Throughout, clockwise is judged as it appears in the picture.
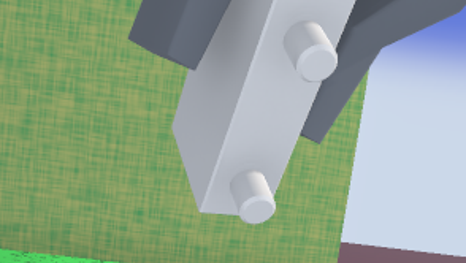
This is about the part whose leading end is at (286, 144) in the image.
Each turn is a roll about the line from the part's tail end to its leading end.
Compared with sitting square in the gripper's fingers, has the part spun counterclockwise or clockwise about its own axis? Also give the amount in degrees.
21.0 deg counterclockwise

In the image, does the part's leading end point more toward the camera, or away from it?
Toward

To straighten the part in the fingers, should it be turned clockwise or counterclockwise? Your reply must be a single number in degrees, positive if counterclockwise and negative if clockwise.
-21.0
